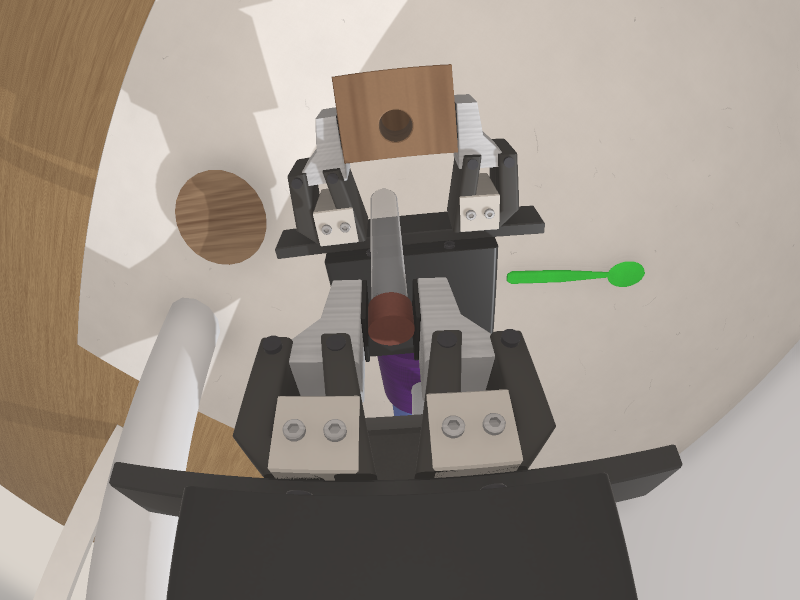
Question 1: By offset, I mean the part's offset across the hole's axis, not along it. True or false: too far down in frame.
True
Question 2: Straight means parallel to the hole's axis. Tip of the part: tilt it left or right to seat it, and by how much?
Right by 3°
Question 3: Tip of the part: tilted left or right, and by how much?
Left by 3°
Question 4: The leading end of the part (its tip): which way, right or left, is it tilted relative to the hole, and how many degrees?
Left, 3°
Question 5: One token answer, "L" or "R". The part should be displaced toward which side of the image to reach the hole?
R
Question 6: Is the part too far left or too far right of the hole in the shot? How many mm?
Left, 4.7 mm
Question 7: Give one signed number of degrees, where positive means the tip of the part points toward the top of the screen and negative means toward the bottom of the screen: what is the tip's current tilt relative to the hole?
14
